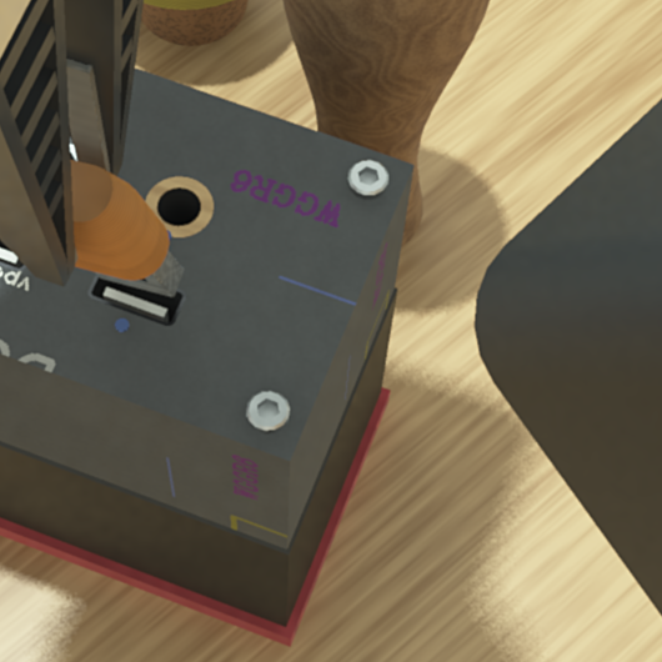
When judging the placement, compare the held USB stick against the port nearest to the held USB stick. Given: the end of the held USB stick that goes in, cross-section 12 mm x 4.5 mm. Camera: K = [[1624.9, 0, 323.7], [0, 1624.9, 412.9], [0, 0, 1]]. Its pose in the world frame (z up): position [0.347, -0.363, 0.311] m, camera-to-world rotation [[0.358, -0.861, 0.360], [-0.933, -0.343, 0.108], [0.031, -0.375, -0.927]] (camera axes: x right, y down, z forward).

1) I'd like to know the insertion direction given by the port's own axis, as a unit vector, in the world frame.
[0.00, 0.00, -1.00]
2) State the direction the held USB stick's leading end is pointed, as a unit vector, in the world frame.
[0.18, -0.20, -0.96]
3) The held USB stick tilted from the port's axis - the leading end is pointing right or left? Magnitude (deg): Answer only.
15.3° right
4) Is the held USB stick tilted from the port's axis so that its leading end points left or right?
Right
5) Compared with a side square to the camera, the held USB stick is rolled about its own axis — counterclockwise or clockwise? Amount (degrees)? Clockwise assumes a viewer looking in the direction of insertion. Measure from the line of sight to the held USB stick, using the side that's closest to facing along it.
29.9° counterclockwise
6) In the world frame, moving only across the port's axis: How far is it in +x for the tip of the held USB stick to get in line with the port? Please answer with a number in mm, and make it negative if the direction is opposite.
-0.8
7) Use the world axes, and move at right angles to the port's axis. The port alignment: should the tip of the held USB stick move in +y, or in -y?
+y
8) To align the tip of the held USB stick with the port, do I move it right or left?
Left
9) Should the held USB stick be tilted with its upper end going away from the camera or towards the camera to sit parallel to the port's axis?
Away
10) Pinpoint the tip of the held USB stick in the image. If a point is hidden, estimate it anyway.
(142, 273)
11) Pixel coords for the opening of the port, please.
(137, 294)
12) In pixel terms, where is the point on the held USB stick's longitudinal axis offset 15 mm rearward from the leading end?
(105, 234)
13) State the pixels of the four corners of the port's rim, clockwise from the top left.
(104, 265), (184, 294), (170, 324), (89, 294)
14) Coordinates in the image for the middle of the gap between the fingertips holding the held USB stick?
(79, 219)
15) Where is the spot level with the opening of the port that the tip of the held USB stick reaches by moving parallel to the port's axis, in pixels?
(145, 291)
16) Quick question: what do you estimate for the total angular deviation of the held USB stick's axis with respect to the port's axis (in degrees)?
15.6
